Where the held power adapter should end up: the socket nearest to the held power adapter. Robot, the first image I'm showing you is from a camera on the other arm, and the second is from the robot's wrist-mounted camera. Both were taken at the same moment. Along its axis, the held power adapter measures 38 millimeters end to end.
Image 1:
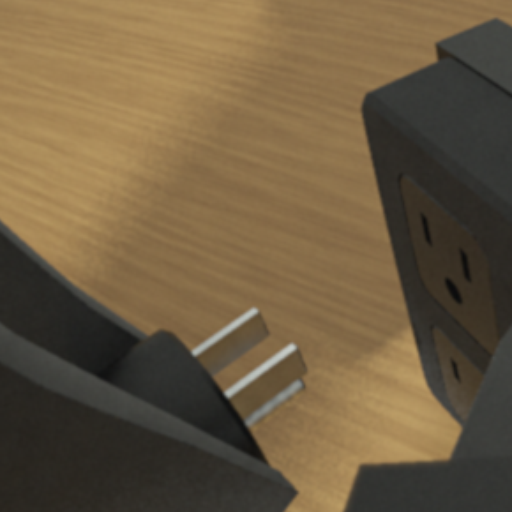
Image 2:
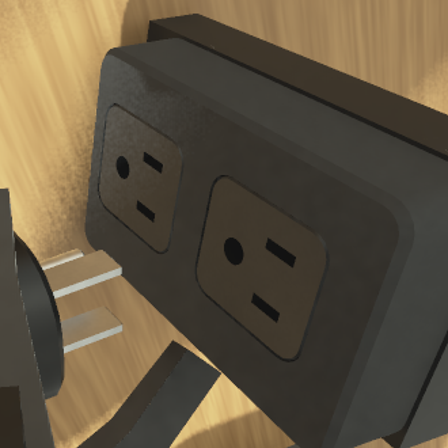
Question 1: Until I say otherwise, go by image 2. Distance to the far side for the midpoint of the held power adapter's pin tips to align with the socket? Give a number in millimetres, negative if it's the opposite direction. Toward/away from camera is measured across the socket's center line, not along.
-0.2

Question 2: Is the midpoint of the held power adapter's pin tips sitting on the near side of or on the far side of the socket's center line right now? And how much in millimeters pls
far side, 0.2 mm

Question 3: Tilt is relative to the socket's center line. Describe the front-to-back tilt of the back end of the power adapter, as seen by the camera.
Leaning away from the camera

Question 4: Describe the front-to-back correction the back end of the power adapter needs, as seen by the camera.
Leaning toward the camera
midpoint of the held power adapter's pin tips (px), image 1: (290, 358)
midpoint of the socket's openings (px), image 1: (449, 268)
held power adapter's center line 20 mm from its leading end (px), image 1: (199, 424)
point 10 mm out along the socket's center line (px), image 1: (402, 294)
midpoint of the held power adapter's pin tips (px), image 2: (99, 275)
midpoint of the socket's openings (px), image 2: (253, 266)
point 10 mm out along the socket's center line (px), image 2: (210, 278)
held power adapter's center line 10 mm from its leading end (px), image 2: (50, 293)
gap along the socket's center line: 32.3 mm
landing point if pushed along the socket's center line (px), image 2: (244, 238)
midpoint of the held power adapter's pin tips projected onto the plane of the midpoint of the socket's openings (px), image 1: (439, 271)

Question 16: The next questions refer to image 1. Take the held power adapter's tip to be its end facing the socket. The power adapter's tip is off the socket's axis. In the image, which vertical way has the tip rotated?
Up

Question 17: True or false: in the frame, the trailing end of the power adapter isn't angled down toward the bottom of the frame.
False

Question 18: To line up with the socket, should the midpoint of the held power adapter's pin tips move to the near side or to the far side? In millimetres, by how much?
near side, 5.6 mm

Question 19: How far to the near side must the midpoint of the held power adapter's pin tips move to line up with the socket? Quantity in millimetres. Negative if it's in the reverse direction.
5.6
